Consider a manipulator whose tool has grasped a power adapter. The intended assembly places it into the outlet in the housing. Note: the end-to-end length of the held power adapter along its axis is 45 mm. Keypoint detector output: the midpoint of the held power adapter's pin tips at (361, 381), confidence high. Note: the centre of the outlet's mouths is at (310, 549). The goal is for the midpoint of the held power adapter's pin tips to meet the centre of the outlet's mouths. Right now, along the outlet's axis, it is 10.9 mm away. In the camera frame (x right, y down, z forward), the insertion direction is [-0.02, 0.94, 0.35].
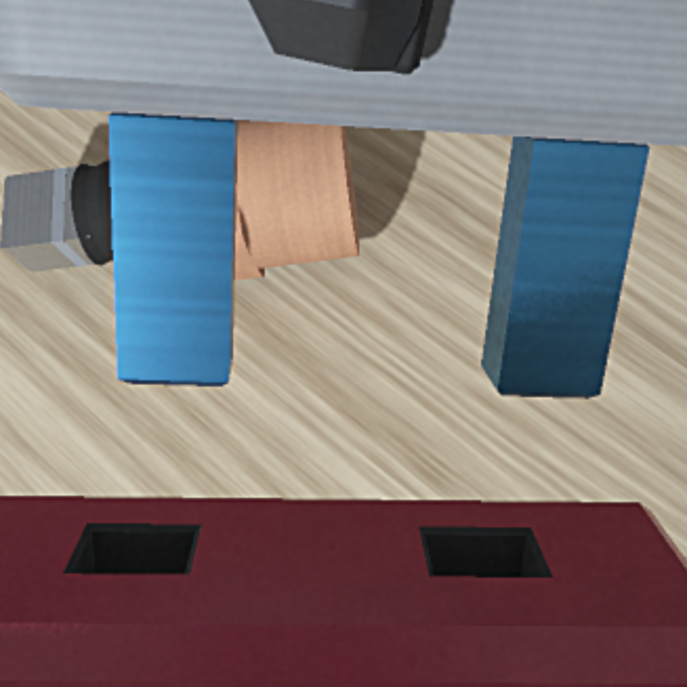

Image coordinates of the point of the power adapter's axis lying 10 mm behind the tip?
(374, 218)
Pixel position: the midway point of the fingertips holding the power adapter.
(419, 65)
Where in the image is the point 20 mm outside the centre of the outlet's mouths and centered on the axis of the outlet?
(315, 240)
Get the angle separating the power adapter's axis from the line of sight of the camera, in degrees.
67
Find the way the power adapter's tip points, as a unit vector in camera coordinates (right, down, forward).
[-0.06, 0.94, 0.34]
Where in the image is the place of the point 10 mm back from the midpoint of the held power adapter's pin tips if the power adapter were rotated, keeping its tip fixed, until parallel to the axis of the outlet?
(367, 218)
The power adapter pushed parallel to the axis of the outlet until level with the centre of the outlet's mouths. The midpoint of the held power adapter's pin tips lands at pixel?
(354, 533)
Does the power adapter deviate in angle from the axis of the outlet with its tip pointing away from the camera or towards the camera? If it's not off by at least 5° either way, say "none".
none
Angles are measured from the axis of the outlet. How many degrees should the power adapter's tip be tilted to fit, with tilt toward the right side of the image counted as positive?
2°
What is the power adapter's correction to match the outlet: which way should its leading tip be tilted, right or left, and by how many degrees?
Right, 2 degrees
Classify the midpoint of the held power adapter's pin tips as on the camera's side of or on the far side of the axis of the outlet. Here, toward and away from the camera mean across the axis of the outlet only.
far side
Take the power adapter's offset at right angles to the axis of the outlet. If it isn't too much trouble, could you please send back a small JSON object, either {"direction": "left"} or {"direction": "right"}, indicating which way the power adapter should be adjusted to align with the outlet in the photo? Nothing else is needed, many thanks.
{"direction": "left"}
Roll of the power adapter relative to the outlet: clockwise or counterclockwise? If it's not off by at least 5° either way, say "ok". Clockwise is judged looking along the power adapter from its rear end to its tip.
ok
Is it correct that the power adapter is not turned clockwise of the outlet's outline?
Yes
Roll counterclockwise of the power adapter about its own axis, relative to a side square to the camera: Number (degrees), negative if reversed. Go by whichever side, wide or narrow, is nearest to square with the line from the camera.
8
